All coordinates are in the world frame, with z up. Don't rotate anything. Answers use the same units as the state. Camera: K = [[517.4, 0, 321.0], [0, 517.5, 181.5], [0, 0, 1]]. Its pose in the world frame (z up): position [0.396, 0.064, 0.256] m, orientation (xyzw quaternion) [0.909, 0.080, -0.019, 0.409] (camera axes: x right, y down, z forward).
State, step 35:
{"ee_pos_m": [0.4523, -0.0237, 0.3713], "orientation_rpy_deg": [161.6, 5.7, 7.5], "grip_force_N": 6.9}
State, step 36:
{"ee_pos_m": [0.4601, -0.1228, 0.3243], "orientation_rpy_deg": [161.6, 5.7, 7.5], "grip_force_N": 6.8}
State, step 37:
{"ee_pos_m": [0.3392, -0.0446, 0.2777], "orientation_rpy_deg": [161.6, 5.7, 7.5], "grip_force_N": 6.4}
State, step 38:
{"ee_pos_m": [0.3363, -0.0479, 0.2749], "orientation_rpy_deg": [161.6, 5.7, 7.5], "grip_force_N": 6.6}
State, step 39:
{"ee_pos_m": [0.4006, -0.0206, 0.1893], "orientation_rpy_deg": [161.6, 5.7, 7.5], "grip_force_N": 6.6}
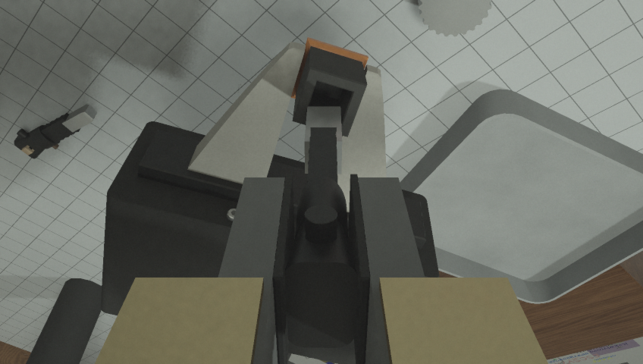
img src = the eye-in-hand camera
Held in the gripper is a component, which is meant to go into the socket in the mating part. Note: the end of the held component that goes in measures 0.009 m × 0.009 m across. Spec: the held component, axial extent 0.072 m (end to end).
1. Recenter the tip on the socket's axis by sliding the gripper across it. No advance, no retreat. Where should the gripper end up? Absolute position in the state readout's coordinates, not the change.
[0.4013, -0.0164, 0.1879]
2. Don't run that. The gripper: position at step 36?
[0.4601, -0.1228, 0.3243]
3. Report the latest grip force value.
6.6 N
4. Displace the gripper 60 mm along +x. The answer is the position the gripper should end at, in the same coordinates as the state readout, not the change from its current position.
[0.4606, -0.0206, 0.1893]
